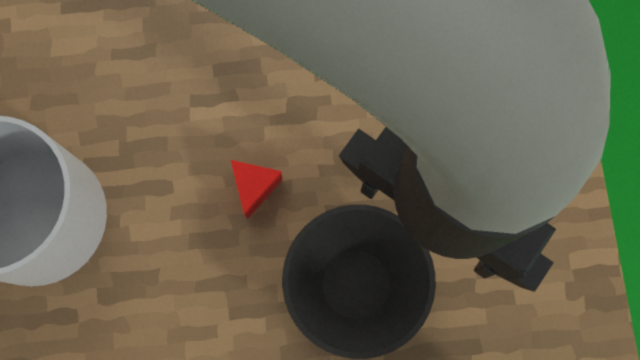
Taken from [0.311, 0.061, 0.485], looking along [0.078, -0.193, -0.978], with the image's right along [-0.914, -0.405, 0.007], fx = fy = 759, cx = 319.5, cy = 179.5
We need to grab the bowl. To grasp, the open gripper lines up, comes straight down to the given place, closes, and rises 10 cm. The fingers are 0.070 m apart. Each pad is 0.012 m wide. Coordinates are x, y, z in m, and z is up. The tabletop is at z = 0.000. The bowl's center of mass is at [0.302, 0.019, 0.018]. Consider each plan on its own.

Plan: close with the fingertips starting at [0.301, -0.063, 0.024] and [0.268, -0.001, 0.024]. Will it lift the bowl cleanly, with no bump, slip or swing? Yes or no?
No

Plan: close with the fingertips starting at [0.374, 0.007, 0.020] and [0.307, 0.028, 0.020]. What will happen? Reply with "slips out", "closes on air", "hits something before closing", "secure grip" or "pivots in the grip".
hits something before closing
